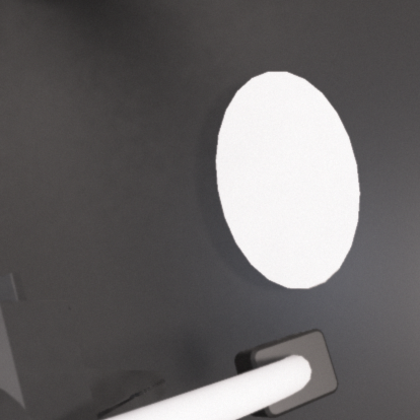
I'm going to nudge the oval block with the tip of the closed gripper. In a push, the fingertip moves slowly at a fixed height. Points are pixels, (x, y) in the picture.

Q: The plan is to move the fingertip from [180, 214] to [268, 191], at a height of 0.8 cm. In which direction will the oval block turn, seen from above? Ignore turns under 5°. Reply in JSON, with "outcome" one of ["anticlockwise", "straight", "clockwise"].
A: {"outcome": "straight"}

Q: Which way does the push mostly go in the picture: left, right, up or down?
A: right
